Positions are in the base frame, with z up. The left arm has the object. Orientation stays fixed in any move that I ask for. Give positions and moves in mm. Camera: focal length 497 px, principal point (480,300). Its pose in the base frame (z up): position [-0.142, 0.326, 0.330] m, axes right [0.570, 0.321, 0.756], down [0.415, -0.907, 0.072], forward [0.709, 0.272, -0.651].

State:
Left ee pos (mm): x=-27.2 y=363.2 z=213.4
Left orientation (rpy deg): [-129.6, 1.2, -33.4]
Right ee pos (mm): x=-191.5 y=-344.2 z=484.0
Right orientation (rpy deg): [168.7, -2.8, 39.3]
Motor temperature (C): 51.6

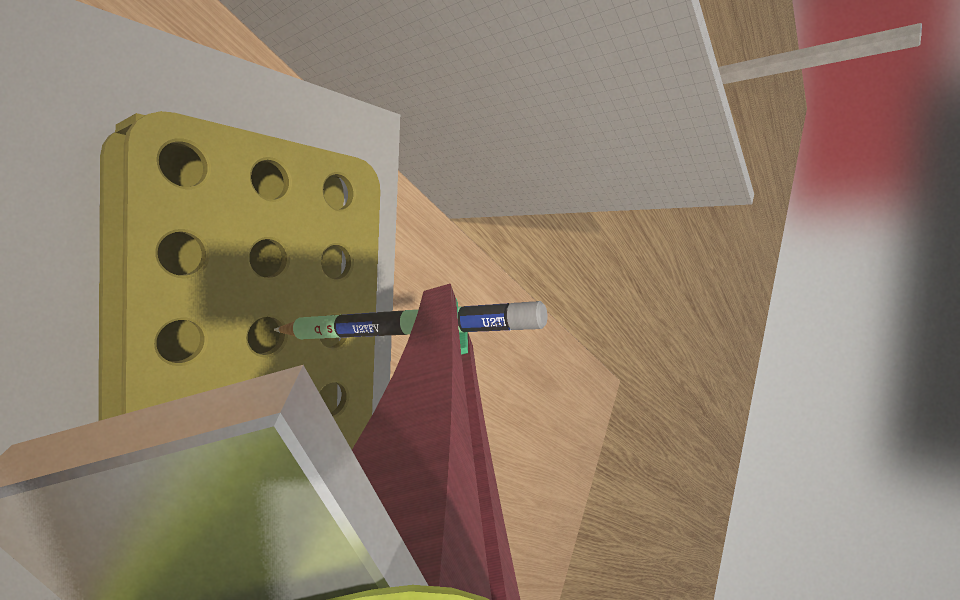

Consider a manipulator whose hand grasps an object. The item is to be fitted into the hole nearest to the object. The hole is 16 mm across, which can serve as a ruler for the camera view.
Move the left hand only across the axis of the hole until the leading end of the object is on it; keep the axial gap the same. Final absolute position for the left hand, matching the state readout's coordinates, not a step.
x=-24.3 y=360.5 z=213.4
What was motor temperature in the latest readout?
51.6 C
